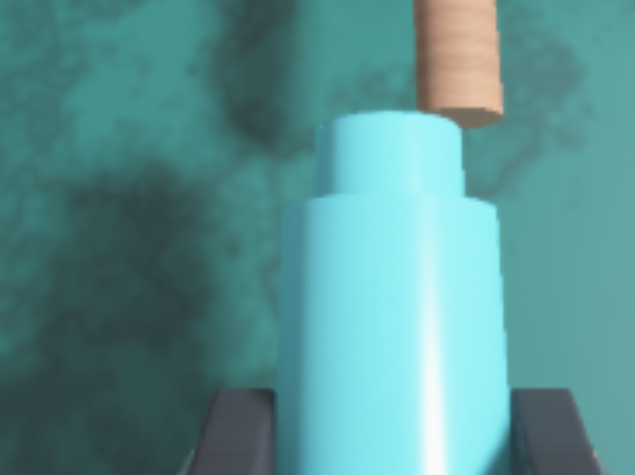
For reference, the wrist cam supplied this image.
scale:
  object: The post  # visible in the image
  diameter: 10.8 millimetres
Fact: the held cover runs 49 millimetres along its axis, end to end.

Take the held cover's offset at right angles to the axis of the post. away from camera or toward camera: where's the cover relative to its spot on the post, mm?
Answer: toward camera, 11.3 mm
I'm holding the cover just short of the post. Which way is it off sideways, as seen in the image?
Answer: Left.
